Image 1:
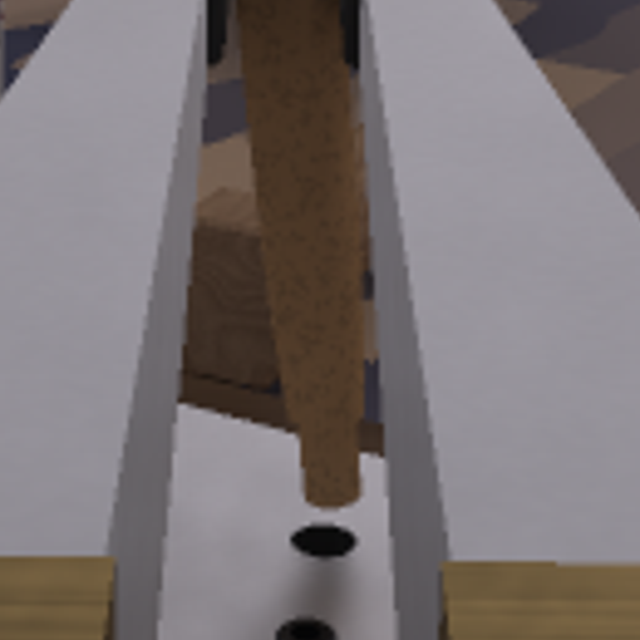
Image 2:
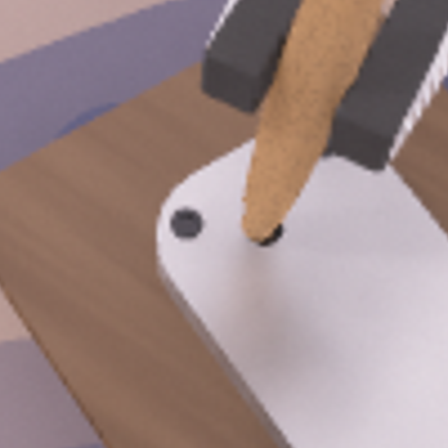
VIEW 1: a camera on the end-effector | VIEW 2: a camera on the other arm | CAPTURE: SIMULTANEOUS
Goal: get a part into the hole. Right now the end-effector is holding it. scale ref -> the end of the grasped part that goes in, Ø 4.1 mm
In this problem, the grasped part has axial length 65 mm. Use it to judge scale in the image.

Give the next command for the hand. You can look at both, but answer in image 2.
Swing the part's top 5 deg left and 4 deg to the far side, pivoting on its tip. Shift the part 1 mm right and 1 mm to the far side. Then slide it straight in.
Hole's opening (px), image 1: (323,540)
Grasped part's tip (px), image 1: (333,496)
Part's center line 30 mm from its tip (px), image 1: (296,78)
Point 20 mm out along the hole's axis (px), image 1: (328,264)
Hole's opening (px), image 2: (264,228)
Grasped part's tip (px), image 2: (257,224)
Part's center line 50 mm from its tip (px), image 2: (334,24)
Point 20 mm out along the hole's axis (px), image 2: (277,149)
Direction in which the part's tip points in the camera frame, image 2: [-0.07, 0.42, 0.91]
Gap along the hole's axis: 3 mm
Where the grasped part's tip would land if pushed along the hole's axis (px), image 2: (255,234)
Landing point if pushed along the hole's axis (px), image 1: (332,532)
